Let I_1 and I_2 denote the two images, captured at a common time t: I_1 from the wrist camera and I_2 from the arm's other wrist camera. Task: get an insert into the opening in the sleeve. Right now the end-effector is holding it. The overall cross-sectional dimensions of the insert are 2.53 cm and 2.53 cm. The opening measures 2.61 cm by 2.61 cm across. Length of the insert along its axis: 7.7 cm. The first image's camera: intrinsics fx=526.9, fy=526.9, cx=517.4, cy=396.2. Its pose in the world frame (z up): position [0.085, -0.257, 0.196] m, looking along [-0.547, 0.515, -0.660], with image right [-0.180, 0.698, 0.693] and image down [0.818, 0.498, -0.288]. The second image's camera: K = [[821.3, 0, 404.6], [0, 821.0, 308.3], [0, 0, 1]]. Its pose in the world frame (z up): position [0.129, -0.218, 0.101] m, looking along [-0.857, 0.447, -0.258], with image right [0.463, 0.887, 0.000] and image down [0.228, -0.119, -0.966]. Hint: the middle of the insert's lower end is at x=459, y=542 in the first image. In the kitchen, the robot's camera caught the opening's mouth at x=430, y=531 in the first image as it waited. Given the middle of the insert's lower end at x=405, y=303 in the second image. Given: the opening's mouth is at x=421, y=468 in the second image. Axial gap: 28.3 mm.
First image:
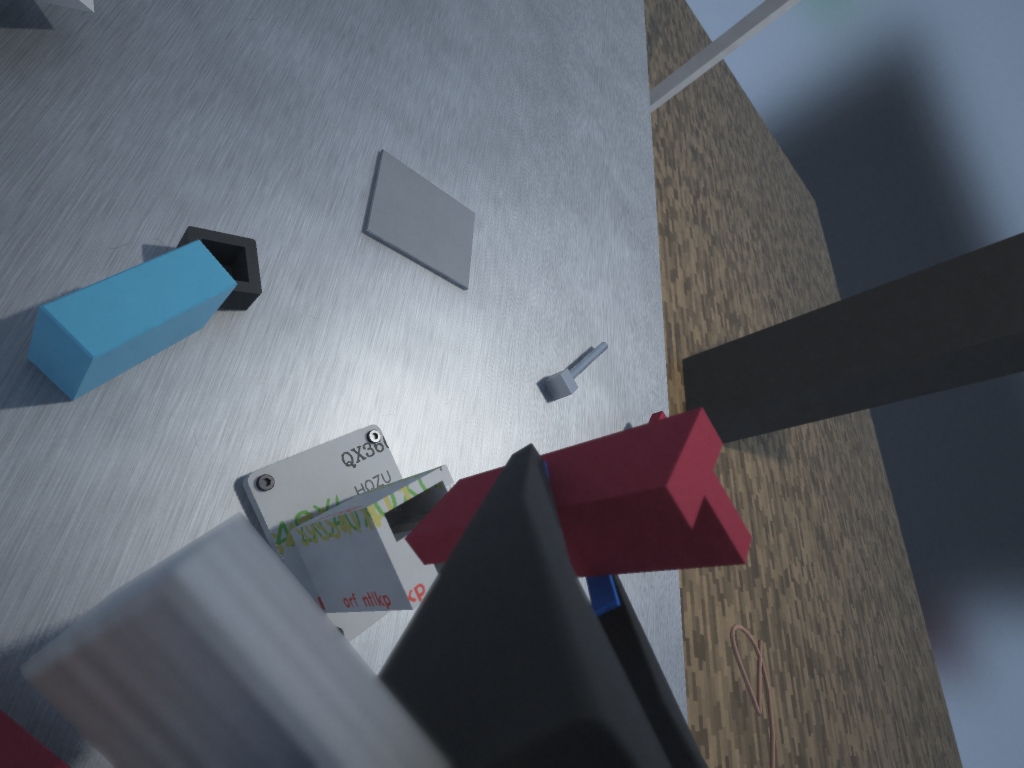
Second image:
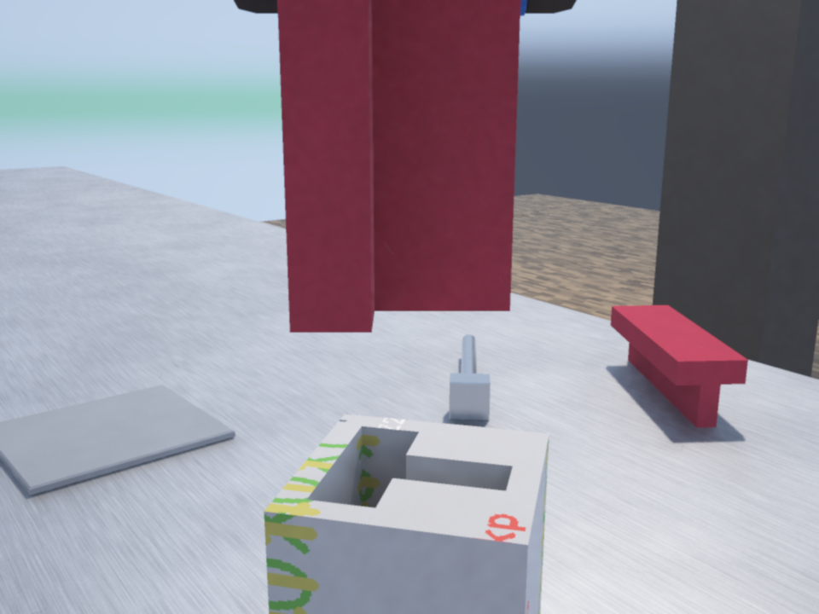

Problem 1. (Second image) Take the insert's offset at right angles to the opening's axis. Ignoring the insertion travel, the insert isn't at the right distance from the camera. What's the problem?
It's too close to the camera.
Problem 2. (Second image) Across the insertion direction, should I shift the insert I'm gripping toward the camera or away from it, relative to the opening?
I should shift it away from the camera.
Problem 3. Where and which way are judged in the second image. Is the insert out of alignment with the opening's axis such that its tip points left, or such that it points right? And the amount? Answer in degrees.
0°
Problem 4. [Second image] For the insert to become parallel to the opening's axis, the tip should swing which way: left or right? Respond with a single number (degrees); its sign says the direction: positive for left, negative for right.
0
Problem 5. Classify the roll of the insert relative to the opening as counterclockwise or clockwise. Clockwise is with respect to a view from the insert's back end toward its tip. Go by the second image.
Counterclockwise
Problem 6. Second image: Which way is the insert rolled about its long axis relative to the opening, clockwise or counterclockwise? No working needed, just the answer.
Counterclockwise
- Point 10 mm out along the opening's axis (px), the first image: x=449, y=528
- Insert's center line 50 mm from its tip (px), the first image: x=601, y=517
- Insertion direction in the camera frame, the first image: [-0.69, 0.29, 0.66]
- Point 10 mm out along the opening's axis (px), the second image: x=421, y=405
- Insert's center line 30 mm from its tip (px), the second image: x=405, y=52
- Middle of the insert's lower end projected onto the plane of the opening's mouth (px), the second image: x=405, y=508
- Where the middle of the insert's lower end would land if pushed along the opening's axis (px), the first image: x=403, y=551
